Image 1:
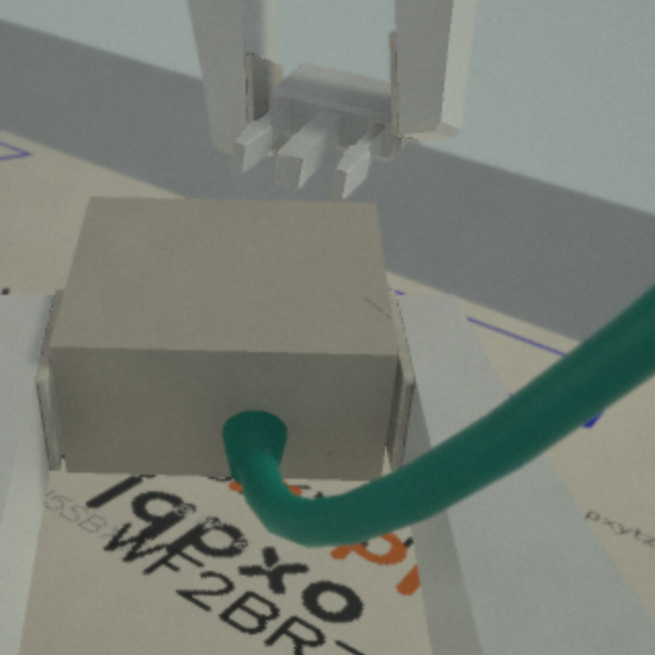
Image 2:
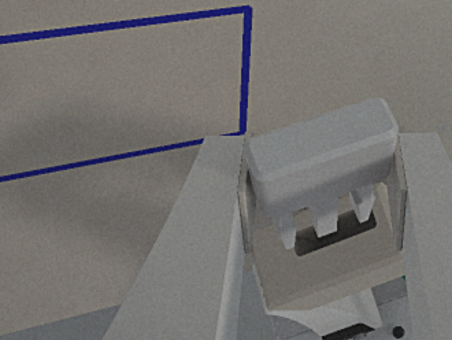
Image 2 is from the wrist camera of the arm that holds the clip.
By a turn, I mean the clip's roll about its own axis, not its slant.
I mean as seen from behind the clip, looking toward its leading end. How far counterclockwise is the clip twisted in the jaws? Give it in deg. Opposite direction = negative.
20
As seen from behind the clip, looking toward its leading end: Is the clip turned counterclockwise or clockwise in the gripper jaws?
Counterclockwise
